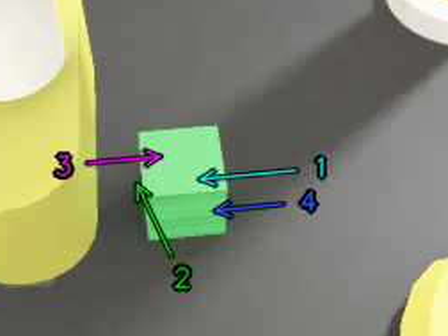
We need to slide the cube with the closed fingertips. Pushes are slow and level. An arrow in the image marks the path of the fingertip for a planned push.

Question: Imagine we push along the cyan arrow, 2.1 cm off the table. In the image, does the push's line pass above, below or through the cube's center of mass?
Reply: Through it

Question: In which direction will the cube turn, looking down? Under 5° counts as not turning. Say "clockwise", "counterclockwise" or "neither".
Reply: neither
